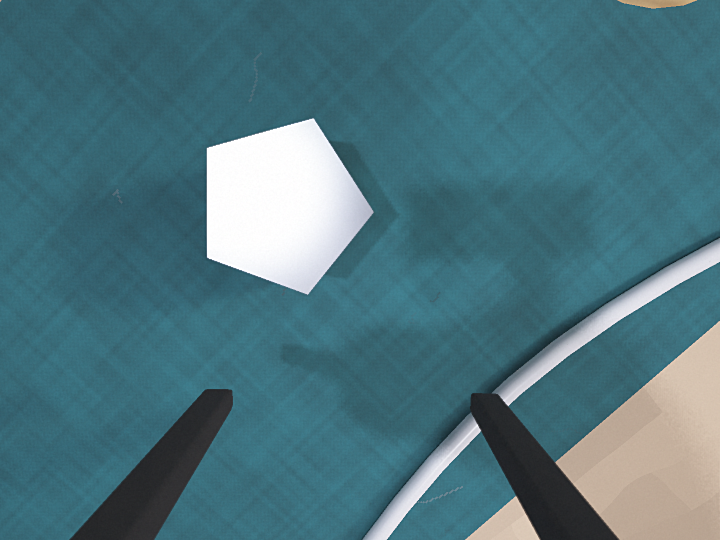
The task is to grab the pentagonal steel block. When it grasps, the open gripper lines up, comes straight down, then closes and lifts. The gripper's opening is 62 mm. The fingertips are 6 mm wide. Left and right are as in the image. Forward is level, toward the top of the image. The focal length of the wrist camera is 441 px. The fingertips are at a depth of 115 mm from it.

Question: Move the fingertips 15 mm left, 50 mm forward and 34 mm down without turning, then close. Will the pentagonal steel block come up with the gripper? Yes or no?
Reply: Yes

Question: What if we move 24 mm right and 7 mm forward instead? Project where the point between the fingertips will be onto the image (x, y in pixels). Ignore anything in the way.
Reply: [445, 372]

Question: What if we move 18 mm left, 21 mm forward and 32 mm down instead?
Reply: [297, 297]

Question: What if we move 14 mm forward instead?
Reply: [351, 349]

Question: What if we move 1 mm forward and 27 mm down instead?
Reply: [352, 360]

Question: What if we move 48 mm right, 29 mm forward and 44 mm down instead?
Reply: [489, 266]

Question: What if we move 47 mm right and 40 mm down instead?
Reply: [486, 349]
